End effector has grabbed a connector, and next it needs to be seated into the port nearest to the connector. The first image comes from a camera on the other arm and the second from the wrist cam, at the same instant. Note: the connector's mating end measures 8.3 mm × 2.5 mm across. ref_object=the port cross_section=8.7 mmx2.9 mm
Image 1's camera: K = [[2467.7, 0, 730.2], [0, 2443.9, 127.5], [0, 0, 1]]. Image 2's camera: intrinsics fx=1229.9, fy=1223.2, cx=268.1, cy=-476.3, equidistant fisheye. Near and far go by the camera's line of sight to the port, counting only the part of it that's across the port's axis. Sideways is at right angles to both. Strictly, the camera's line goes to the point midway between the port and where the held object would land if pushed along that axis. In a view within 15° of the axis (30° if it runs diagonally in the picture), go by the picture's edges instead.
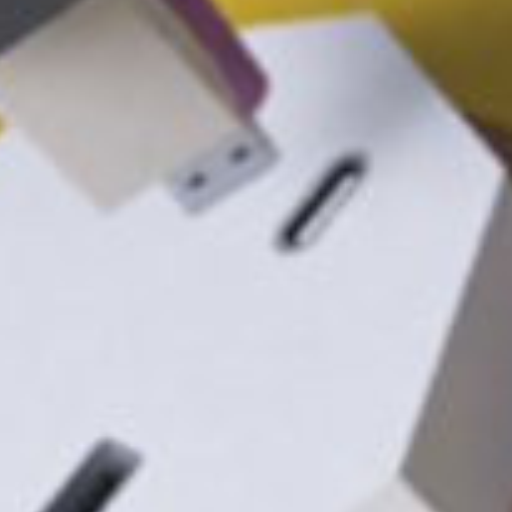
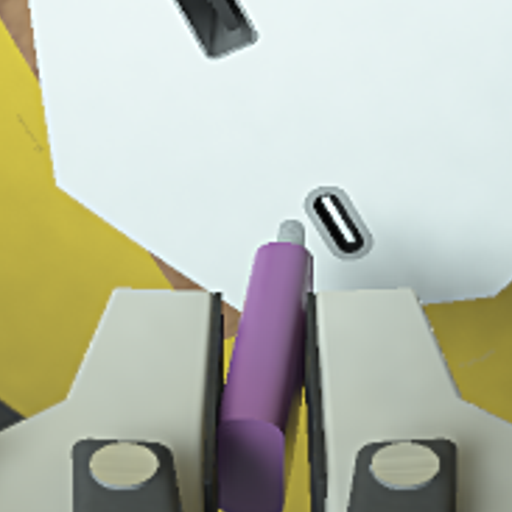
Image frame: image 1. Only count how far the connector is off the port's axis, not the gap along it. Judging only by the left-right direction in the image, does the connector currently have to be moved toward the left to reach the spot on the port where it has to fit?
No
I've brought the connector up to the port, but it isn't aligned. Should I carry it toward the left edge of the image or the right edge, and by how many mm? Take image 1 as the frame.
The right edge, 4 mm
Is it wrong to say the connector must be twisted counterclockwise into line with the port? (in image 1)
No
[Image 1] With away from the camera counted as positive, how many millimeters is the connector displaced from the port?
-5 mm
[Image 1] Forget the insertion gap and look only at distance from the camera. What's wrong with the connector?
Too close to the camera.
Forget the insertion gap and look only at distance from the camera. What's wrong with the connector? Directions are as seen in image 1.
Too close to the camera.
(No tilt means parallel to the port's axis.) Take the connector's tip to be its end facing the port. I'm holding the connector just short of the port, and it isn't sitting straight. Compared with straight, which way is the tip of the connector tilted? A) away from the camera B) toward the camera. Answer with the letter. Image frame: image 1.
A
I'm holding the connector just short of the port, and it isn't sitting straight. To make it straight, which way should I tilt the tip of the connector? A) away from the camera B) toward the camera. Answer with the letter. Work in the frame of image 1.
B
